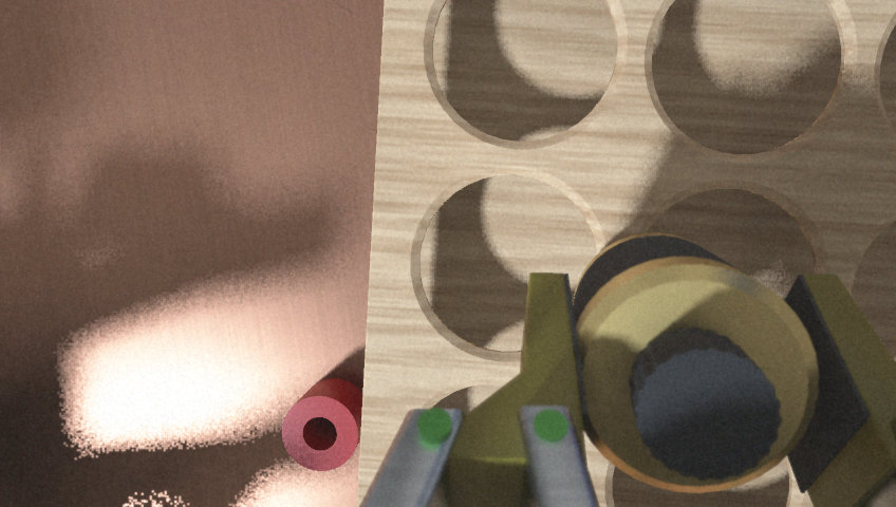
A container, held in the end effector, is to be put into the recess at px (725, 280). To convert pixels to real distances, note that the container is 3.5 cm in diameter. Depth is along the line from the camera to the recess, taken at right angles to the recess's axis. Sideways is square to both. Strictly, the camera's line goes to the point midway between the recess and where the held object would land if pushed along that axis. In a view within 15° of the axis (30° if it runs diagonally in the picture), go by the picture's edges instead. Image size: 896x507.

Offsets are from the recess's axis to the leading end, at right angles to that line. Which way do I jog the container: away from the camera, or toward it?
away
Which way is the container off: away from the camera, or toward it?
toward
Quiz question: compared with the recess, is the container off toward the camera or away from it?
Toward it
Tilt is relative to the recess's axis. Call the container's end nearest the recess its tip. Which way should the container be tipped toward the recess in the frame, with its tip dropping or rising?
dropping
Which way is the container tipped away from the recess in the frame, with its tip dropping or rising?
rising
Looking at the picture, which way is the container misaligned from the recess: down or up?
Down
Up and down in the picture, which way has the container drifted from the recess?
Down
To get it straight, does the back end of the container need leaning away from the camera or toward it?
Away from the camera
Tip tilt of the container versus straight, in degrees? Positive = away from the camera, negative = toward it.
+6°
